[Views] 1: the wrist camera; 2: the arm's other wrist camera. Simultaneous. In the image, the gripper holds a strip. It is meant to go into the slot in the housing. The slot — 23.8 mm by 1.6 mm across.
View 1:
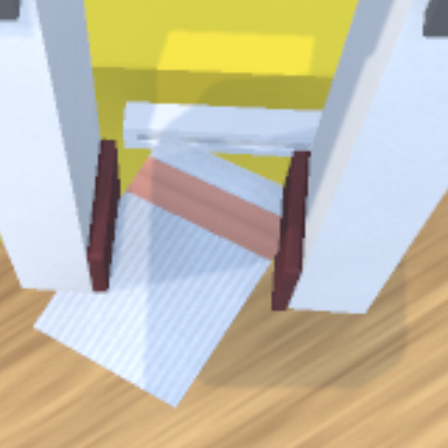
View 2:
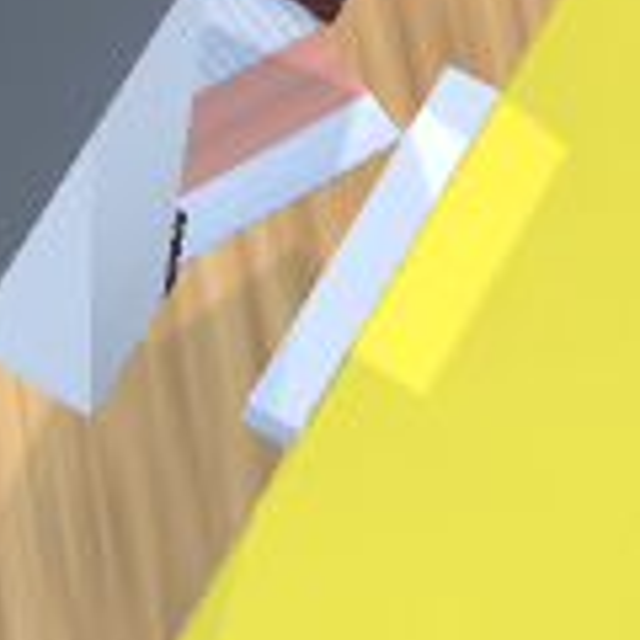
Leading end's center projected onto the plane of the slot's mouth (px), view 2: [335, 251]

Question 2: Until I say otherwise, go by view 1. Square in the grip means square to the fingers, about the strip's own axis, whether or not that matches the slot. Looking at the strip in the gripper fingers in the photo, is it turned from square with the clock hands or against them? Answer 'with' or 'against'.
against

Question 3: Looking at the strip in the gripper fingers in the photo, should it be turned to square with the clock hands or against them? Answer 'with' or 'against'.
with

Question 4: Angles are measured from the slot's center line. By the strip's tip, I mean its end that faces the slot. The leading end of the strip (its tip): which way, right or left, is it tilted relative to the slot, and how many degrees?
Right, 27°

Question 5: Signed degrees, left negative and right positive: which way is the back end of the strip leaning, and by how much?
-27°
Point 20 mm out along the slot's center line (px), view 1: [210, 278]
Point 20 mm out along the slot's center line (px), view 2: [93, 111]
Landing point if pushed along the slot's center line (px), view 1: [239, 130]

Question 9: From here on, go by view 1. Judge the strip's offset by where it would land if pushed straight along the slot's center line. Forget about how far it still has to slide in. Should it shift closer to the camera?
No
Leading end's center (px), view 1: [236, 165]
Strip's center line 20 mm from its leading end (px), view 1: [155, 286]

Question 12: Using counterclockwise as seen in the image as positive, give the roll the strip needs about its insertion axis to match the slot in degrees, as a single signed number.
-9

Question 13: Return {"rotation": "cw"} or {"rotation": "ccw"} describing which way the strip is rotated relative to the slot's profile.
{"rotation": "ccw"}
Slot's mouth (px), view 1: [222, 143]
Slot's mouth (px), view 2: [342, 243]
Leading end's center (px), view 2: [267, 214]

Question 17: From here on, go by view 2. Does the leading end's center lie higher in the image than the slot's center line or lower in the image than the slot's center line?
Lower
